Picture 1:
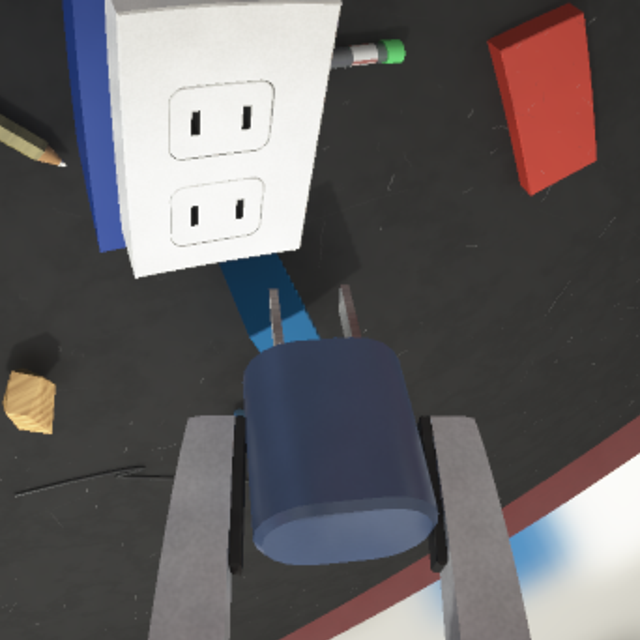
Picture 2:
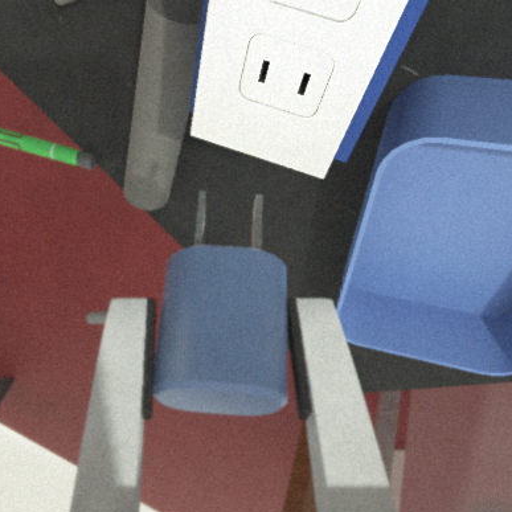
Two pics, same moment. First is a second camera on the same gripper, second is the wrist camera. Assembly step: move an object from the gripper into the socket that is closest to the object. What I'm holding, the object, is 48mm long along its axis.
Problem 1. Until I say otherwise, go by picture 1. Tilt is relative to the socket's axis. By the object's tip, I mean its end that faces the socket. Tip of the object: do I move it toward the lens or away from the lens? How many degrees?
Toward the lens, 11°
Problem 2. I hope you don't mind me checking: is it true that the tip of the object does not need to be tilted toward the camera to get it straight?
No
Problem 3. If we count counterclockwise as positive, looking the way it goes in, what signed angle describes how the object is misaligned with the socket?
6°
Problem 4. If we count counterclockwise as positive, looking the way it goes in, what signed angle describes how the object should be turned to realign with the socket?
-6°
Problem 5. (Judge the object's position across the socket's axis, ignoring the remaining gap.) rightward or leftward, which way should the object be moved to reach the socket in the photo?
rightward
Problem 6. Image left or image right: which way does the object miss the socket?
Image left
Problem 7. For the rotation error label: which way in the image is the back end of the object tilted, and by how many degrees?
Left, 11°
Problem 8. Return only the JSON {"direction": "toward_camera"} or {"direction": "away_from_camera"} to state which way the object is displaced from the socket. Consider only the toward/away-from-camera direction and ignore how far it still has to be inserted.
{"direction": "away_from_camera"}
